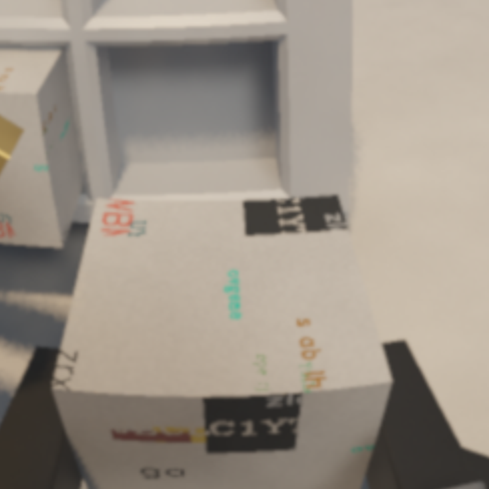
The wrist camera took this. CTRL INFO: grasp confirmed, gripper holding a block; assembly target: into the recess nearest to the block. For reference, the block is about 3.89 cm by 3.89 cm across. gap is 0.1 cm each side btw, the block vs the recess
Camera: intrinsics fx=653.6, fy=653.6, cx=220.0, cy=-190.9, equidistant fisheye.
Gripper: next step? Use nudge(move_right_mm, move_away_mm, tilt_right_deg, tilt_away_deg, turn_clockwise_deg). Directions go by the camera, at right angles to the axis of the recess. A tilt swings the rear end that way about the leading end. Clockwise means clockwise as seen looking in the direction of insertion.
nudge(-5.9, -8.2, 0, -4, -2)
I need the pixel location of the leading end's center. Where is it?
(219, 280)
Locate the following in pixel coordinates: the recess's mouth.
(191, 127)
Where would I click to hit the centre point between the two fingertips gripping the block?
(221, 387)
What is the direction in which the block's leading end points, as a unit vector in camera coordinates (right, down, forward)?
[-0.02, -0.09, 1.00]
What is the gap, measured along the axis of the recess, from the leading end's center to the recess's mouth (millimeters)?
44.2 mm
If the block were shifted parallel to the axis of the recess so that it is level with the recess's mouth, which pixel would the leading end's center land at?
(216, 157)
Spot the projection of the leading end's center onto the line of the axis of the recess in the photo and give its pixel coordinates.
(185, 245)
